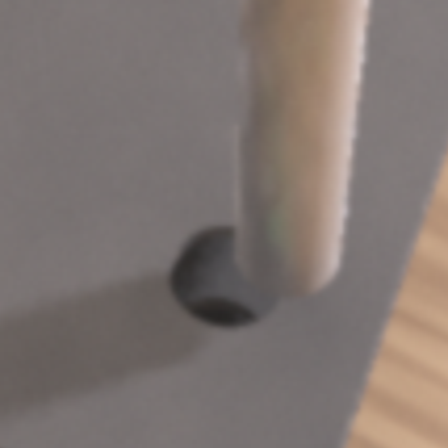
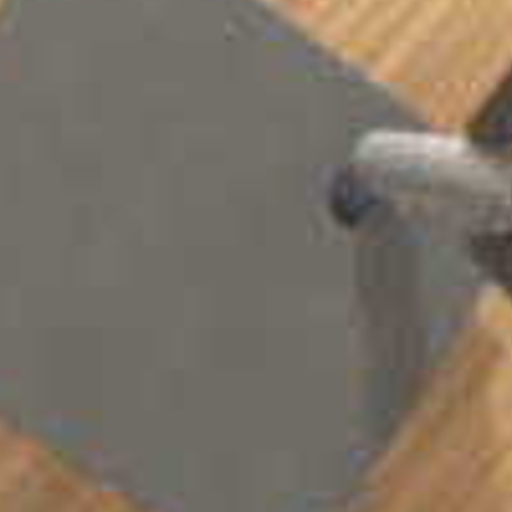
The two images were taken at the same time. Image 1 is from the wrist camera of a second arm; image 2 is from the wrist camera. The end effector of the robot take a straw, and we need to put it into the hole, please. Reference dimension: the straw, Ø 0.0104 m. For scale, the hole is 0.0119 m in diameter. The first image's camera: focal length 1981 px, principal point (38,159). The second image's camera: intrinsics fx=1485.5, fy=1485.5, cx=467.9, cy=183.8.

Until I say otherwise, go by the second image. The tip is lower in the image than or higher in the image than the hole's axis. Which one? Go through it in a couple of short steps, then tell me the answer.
Tip at (384,163), hole at (364,197)
Gap along the axis ≈ 6.1 mm
Pushed straight in, it lands at (374,164)
Its miss has a component of 32.0 px toward the top of the picture
Scale that way ≈ 6.03 px/mm
Offset = 32.0 / 6.03 = 5.3 mm
Answer: Higher
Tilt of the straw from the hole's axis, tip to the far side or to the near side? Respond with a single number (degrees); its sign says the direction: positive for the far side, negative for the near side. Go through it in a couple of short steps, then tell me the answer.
Tip at (384,163)
50 mm back along its center line: (485,181)
If it were straight, that would be at (489,153)
The difference has a component of 5.2 px to the near side
At about 7.22 px/mm, that's 5.2 / 7.22 = 0.7 mm
Its back end leans asin(0.7 / 50) = 1° that way, so its tip points to the far side
Answer: +1
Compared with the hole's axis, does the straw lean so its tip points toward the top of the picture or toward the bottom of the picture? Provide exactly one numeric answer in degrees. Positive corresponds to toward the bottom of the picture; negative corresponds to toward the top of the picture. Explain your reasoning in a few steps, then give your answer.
Tip at (384,163)
50 mm back along its center line: (485,181)
If it were straight, that would be at (489,153)
The difference has a component of 27.8 px toward the bottom of the picture
At about 7.68 px/mm, that's 27.8 / 7.68 = 3.6 mm
Its back end leans asin(3.6 / 50) = 4° that way, so its tip points toward the top of the picture
Answer: -4
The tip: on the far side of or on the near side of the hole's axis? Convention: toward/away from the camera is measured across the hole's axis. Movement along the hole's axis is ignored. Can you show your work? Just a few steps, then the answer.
The second image: tip at (384,163), hole at (364,197)
The first image: tip at (287,252), hole at (226,276)
Let g be the gap along the axis, d the offset away from the second image's camera, and s the offset downward in the second image
s ≈ -5.3 mm
In the second image it looks 3.2 mm out along the axis: 0.26 g + 0.96 d + 0.04 s = 3.2
In the first image it looks 3.4 mm out along the axis: 0.47 g - 0.79 d - 0.39 s = 3.4
Solving: g = 6.1 mm, d = 1.9 mm
Answer: Far side
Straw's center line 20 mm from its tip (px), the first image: (294,150)
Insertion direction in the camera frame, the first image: [0.01, 0.51, 0.86]
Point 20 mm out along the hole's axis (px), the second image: (398,196)
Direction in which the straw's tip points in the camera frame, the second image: [-0.32, -0.06, 0.95]
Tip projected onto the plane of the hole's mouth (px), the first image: (281,280)
